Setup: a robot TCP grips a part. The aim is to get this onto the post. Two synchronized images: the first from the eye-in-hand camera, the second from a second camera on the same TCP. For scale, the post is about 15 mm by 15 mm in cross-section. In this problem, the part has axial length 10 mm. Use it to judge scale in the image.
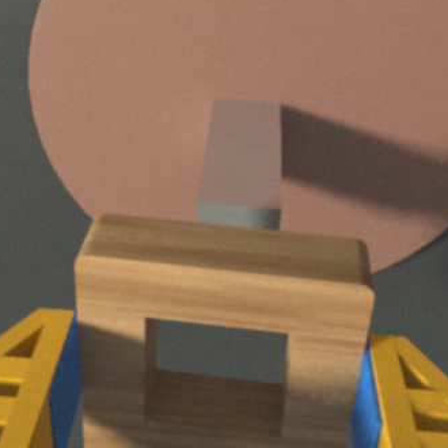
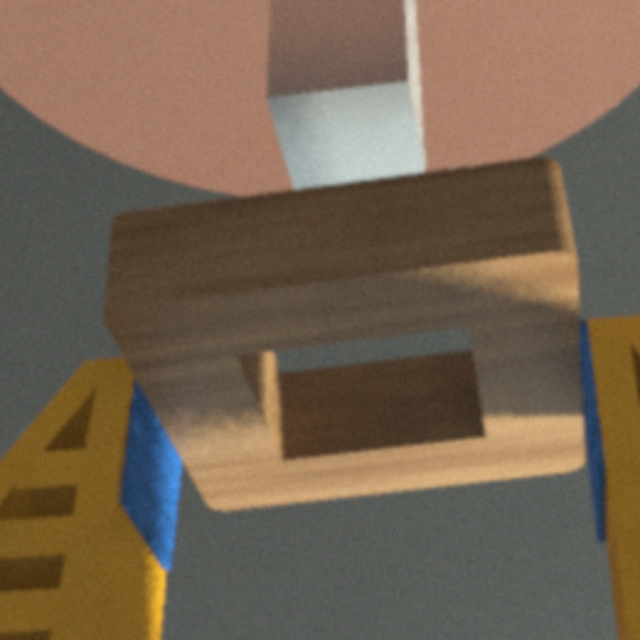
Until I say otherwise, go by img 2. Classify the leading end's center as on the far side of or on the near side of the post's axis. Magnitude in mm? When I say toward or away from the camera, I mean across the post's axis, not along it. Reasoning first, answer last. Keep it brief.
Img 2: leading end at [363, 307], post at [348, 137]
Img 1: leading end at [222, 328], post at [236, 239]
Let g be the gap along the axis, d the offset away from img 2's camera, and s the offset to the right in img 2
s ≈ 1.2 mm
In img 2 it looks 16.5 mm out along the axis: 0.75 g + 0.67 d = 16.5
In img 1 it looks 13.7 mm out along the axis: 0.61 g - 0.78 d - 0.11 s = 13.7
Solving: g = 22.3 mm, d = -0.3 mm
So: 0.3 mm to the near side

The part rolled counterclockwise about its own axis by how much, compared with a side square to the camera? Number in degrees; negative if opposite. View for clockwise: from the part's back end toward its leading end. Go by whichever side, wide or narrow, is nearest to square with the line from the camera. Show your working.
Across its leading end, its midline runs from [165, 332] to [565, 281]
Square to the camera, that would run from [160, 319] to [564, 294]
So it's rolled about 7° counterclockwise
So: 7

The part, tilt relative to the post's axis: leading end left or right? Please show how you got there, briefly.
Leading end at [363, 307]
10 mm back along its center line: [368, 397]
If it were straight, that would be at [364, 396]
The difference has a component of 3.7 px right
At about 10.79 px/mm, that's 3.7 / 10.79 = 0.3 mm
Its back end leans asin(0.3 / 10) = 2° that way, so its leading end points left
So: left

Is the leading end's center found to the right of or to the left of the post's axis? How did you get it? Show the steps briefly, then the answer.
Leading end at [363, 307], post at [348, 137]
Gap along the axis ≈ 22.4 mm
Pushed straight on, it lands at [359, 135]
Its miss has a component of 11.1 px right
Scale that way ≈ 9.27 px/mm
Offset = 11.1 / 9.27 = 1.2 mm
So: right

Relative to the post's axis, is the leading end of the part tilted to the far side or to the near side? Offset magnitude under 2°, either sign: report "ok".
ok

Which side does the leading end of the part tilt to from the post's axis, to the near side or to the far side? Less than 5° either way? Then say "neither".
neither

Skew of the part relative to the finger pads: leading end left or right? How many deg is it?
3° left
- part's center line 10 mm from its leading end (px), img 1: [215, 378]
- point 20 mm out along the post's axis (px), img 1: [230, 318]
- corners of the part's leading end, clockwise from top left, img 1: [93, 210], [369, 238], [334, 432], [100, 402]
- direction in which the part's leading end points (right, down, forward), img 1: [0.12, -0.46, 0.88]
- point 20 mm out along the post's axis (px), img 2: [350, 289]
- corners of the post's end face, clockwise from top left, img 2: [266, 98], [409, 81], [425, 174], [293, 188]
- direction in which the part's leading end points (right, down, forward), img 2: [-0.05, -0.79, 0.61]
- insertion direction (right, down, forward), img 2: [-0.02, -0.79, 0.62]
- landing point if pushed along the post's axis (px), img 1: [229, 239]
